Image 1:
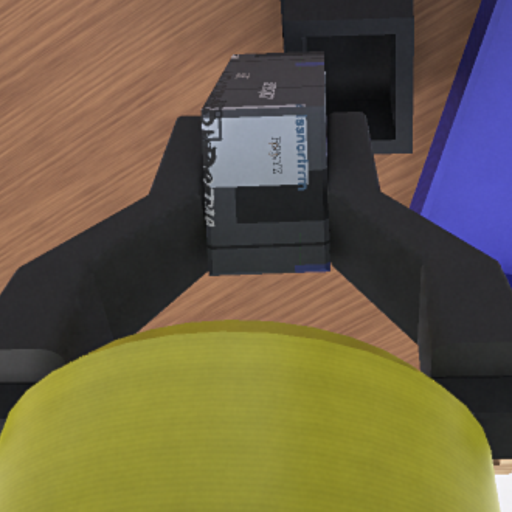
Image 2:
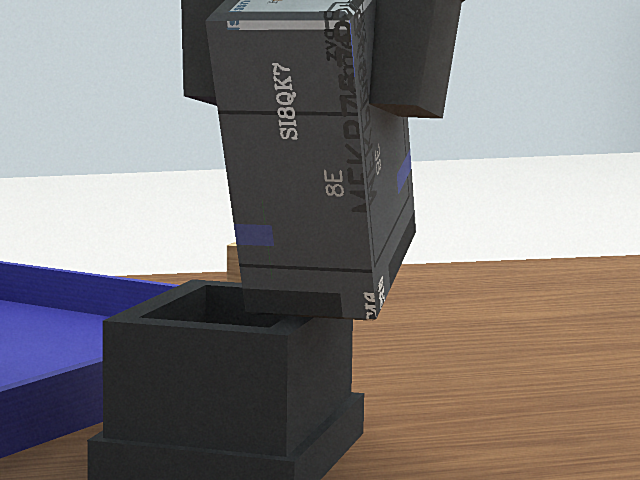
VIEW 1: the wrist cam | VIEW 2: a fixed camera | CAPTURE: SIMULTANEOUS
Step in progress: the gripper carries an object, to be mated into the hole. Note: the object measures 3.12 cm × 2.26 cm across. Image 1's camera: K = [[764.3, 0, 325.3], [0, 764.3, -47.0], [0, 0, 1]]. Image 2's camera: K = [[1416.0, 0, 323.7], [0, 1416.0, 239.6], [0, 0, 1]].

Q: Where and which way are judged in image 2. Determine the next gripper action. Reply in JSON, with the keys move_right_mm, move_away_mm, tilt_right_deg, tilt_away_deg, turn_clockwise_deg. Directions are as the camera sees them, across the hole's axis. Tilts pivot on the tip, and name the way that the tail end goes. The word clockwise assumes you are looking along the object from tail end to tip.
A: {"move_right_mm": -17.5, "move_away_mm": 3.1, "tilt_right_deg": 7, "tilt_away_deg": 18, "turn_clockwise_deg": 0}

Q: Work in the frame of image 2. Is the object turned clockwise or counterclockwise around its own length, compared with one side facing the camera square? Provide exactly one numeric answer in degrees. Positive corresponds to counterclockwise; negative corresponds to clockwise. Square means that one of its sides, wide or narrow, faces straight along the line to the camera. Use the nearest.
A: -18
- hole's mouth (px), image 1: (350, 90)
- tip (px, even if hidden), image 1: (281, 113)
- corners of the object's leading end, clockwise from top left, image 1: (237, 57), (320, 54), (324, 168), (242, 171)
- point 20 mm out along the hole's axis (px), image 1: (352, 137)
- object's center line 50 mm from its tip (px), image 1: (267, 187)
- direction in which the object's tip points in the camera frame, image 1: [-0.01, -0.07, 1.00]
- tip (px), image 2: (334, 274)
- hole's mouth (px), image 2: (235, 304)
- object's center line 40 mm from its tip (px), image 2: (312, 58)
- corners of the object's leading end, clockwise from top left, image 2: (301, 234), (410, 238), (372, 320), (253, 314)
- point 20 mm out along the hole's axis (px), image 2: (236, 192)
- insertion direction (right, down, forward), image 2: [-0.02, 0.99, 0.15]
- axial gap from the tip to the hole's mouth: 0.0061 m
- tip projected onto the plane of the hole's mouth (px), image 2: (334, 309)
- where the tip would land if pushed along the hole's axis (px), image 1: (282, 99)

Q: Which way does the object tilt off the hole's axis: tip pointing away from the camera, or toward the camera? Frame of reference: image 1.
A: away

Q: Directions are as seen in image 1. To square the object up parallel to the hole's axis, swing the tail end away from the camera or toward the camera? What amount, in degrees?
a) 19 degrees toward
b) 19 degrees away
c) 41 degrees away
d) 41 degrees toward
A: b
